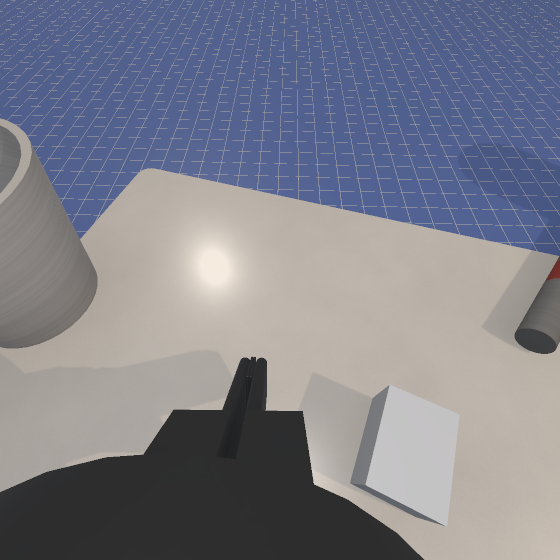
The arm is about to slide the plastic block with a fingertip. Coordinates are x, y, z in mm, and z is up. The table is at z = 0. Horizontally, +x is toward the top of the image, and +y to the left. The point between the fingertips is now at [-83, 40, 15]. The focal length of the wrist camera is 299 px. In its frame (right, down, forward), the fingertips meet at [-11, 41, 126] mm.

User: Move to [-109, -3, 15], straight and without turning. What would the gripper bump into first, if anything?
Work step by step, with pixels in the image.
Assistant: Path of the gripper's tip: [253, 378] to [364, 449]
Height above the table: 15 mm to 15 mm
After 40 mm, a finger hits the plastic block at [366, 485].
Answer: The plastic block
